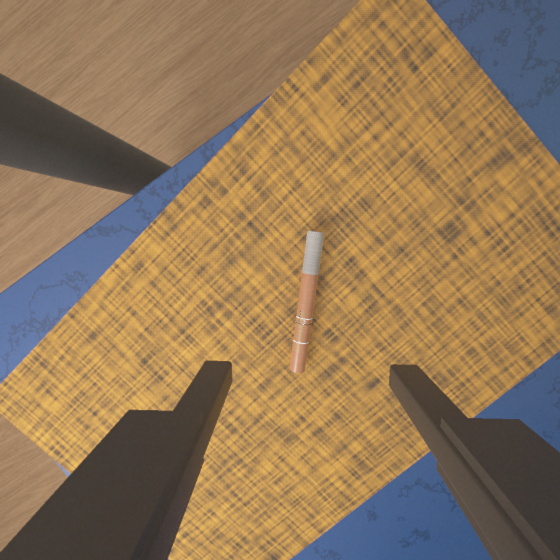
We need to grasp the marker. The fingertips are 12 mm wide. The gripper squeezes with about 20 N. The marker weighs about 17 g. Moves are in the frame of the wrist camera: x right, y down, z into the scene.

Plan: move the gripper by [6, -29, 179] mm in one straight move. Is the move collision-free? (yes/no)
no

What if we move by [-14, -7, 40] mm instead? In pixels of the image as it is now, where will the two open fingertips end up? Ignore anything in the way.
[219, 338] and [339, 341]

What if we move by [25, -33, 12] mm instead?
[285, 298] and [428, 300]

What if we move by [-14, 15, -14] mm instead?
[192, 416] and [365, 420]

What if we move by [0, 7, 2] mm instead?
[233, 385] and [386, 389]

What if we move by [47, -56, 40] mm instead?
[322, 257] and [443, 258]

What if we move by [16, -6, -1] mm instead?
[267, 359] and [423, 362]

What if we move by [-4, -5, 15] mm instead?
[229, 352] and [369, 354]

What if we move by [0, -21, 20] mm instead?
[238, 319] and [374, 321]
